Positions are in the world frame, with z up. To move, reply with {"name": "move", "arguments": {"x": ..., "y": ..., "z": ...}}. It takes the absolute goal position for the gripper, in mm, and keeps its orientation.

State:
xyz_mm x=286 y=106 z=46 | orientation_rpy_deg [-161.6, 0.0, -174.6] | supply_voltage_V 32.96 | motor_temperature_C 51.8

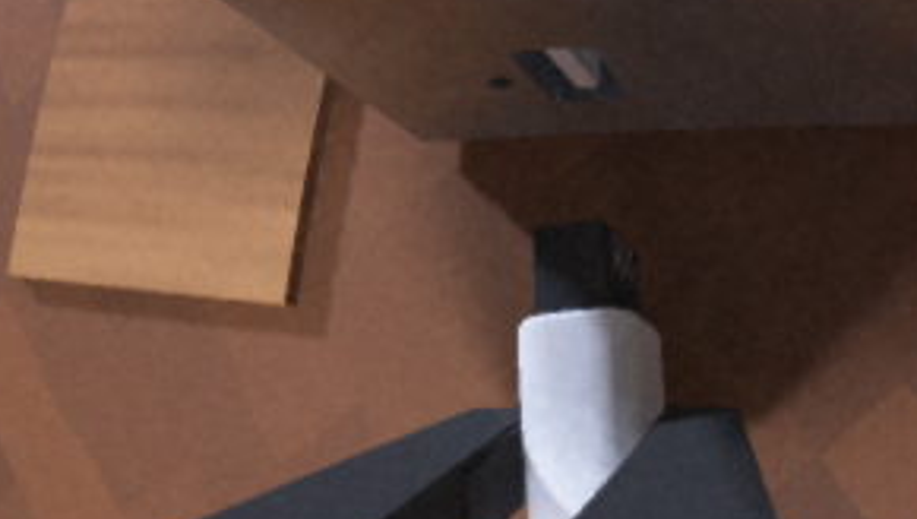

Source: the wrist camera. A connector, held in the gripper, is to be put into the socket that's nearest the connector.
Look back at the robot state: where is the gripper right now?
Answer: x=286 y=106 z=46
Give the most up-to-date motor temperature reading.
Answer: 51.8 C
